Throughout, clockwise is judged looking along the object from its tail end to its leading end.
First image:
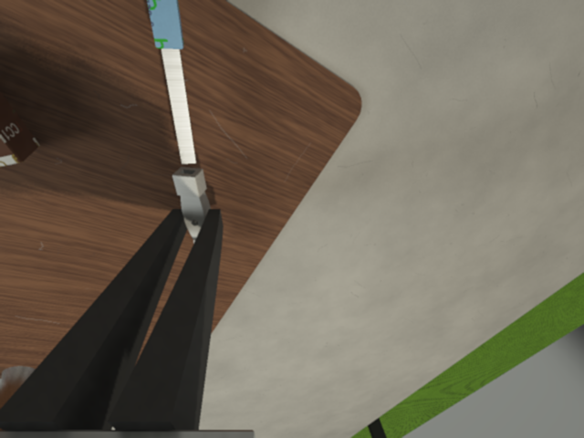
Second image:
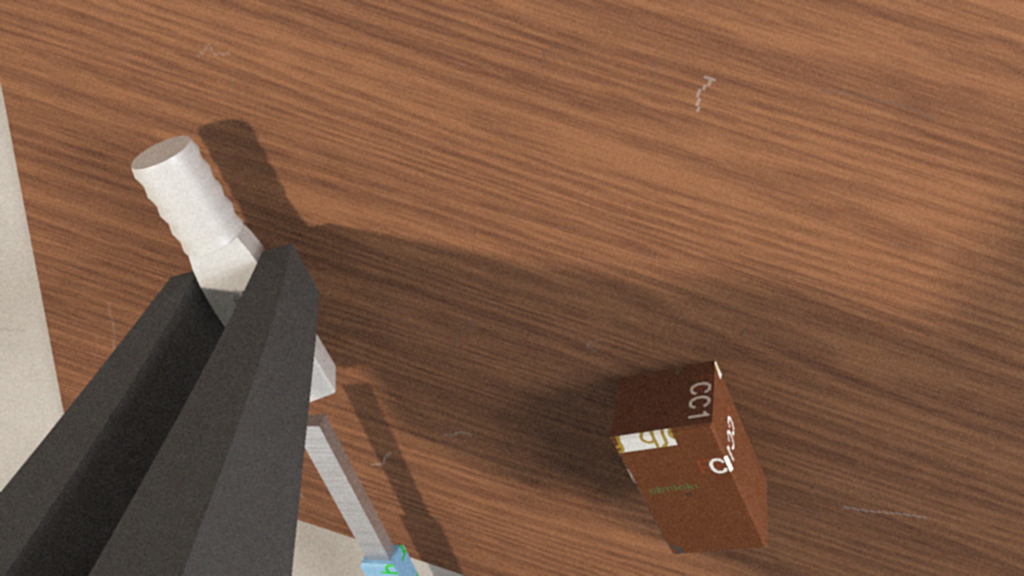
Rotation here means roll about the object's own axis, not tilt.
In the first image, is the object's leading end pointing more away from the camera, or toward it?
Toward

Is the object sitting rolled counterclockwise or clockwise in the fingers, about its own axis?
Counterclockwise

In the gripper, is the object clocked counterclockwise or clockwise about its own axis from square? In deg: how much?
11 degrees counterclockwise
